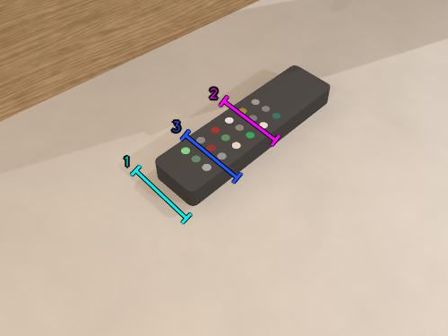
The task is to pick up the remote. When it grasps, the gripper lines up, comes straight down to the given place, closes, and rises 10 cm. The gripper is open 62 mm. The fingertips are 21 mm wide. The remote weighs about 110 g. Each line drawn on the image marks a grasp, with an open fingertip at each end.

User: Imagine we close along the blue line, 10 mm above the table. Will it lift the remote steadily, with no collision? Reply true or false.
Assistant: true
